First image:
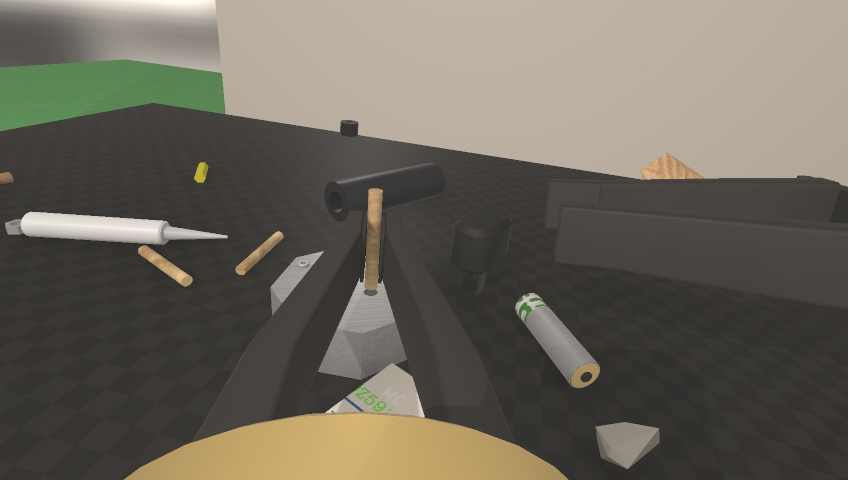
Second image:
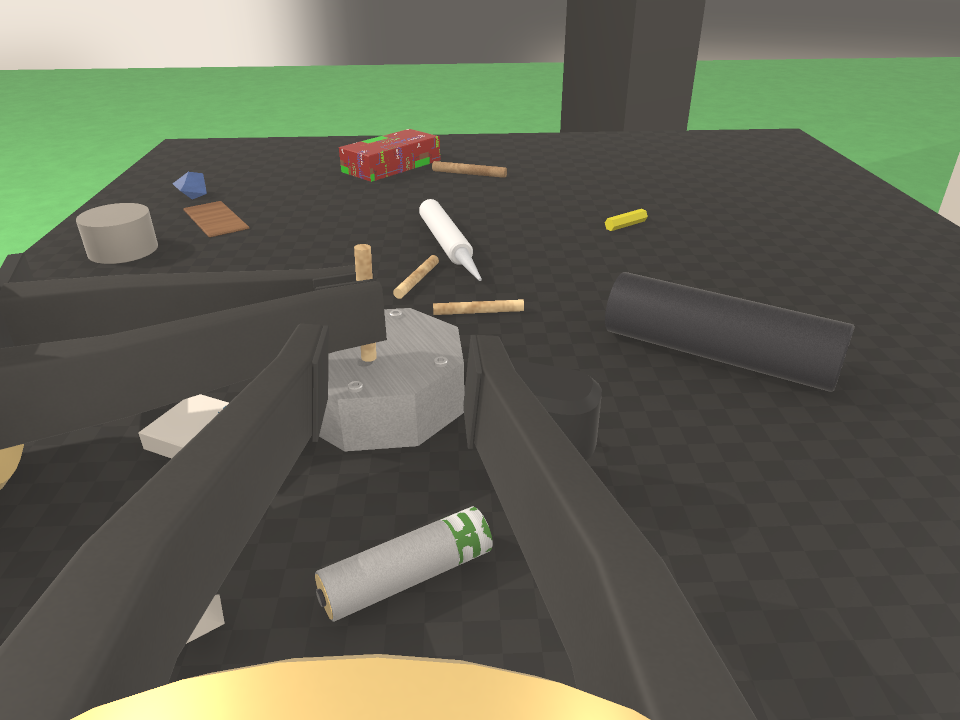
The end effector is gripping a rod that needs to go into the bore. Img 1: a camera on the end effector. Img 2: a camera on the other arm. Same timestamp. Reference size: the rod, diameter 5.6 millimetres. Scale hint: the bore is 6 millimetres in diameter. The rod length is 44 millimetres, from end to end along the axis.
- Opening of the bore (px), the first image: [370, 292]
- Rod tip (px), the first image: [371, 286]
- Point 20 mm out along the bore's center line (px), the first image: [373, 251]
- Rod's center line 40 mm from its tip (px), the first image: [375, 199]
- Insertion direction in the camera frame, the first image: [-0.10, 0.90, 0.43]
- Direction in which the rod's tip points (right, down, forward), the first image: [-0.09, 0.92, 0.39]
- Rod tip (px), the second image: [368, 357]
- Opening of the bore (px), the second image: [364, 362]
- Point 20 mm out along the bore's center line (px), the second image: [359, 315]
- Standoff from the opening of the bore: 1.7 mm
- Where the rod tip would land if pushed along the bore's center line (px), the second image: [369, 361]
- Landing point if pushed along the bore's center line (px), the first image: [370, 289]
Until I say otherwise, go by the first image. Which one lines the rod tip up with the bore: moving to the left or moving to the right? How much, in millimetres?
Left, 0.1 mm
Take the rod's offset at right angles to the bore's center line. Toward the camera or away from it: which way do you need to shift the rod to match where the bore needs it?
Toward
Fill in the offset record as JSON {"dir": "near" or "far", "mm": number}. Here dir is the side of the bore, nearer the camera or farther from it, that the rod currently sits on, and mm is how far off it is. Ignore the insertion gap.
{"dir": "far", "mm": 1.7}
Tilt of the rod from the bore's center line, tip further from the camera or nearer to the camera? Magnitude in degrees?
Nearer, 2 degrees
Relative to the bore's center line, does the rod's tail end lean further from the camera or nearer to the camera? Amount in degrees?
Further, 2 degrees
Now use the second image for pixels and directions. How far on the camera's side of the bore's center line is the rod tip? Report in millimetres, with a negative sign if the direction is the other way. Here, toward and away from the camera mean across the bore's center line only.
-0.2
